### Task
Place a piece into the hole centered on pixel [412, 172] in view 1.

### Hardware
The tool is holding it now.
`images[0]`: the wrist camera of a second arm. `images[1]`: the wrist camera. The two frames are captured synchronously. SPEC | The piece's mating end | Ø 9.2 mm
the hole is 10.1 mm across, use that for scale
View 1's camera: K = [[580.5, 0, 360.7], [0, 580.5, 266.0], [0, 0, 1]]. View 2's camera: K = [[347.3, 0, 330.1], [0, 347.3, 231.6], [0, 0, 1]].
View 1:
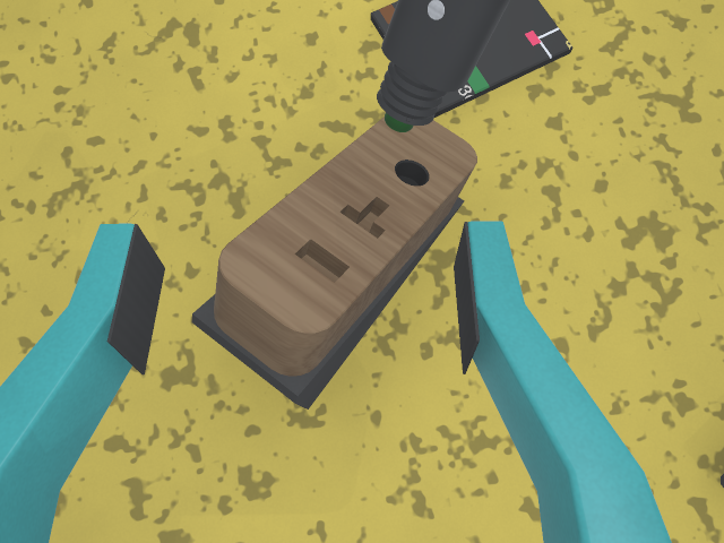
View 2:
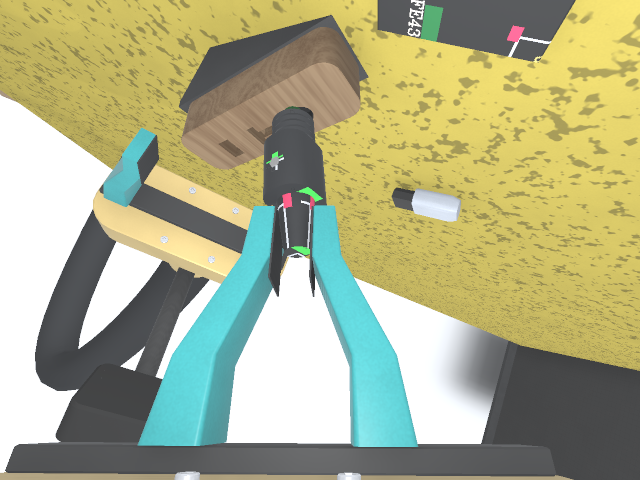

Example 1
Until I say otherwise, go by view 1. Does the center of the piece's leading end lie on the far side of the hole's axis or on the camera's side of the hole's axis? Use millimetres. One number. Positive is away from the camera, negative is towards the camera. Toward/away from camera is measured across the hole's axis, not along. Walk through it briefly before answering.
View 1: leading end at [397, 123], hole at [412, 172]
View 2: leading end at [292, 113], hole at [302, 115]
Let g be the gap along the axis, d the offset away from view 1's camera, and s the offset to the right in view 1
s ≈ -9.7 mm
In view 1 it looks 11.5 mm out along the axis: 0.76 g + 0.65 d + 0.02 s = 11.5
In view 2 it looks -0.5 mm out along the axis: 0.71 g - 0.57 d + 0.41 s = -0.5
Solving: g = 10.0 mm, d = 6.3 mm
Final answer: 6.3
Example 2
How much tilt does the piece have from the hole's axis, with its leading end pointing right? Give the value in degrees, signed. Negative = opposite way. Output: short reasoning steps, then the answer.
Leading end at [397, 123]
30 mm back along its center line: [438, 32]
If it were straight, that would be at [432, 33]
The difference has a component of 5.3 px right
At about 3.87 px/mm, that's 5.3 / 3.87 = 1.4 mm
Its rear end leans asin(1.4 / 30) = 3° that way, so its leading end points left
Final answer: -3
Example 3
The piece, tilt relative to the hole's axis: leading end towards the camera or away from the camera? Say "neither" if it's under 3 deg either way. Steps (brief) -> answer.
If it were straight, the piece would be seen about 53° from end-on
It's seen about 57° from end-on
Its rear end leans 57 - 53 = 4° away from the camera, so its leading end points towards the camera
Final answer: towards
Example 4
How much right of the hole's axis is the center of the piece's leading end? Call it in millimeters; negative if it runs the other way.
-9.7
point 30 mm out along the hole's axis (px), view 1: [448, 92]
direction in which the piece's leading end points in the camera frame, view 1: [-0.31, 0.61, 0.73]
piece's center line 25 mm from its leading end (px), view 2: [294, 158]
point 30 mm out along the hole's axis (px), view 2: [299, 166]
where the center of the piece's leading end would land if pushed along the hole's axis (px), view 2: [293, 97]
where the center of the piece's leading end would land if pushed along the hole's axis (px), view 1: [388, 148]
